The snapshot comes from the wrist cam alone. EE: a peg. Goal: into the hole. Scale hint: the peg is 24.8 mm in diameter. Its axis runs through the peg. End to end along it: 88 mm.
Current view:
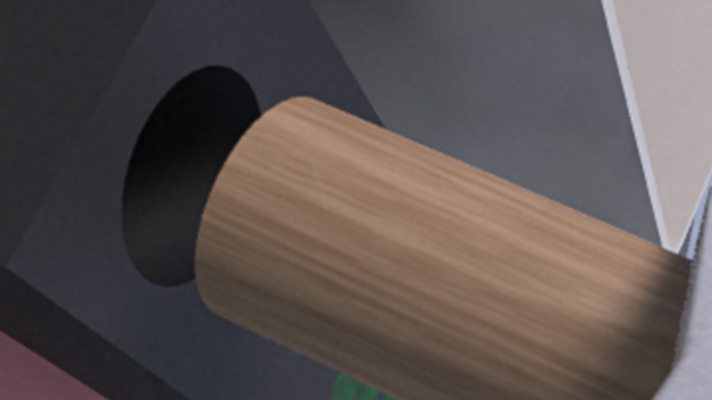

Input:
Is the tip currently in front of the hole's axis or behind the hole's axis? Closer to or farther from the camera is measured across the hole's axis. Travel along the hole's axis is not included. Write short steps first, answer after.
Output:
Tip at (269, 208), hole at (197, 177)
Gap along the axis ≈ 12.7 mm
Pushed straight in, it lands at (168, 174)
Its miss has a component of 28.0 px toward the viewer
Scale that way ≈ 5.21 px/mm
Offset = 28.0 / 5.21 = 5.4 mm
Final answer: In front

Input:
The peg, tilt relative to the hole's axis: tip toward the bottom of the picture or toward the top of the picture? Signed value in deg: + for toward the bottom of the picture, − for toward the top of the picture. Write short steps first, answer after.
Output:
Tip at (269, 208)
30 mm back along its center line: (519, 320)
If it were straight, that would be at (525, 294)
The difference has a component of 26.3 px toward the bottom of the picture
At about 9.94 px/mm, that's 26.3 / 9.94 = 2.6 mm
Its rear end leans asin(2.6 / 30) = 5° that way, so its tip points toward the top of the picture
Final answer: -5

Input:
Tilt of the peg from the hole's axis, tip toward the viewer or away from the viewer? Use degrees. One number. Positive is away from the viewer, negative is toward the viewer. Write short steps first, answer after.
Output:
If it were straight, the peg would be seen about 61° from end-on
It's seen about 63° from end-on
Its rear end leans 63 - 61 = 2° away from the viewer, so its tip points toward the viewer
Final answer: -2
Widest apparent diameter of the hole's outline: 229 px
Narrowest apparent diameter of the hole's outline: 129 px
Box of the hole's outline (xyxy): [121, 65, 263, 286]
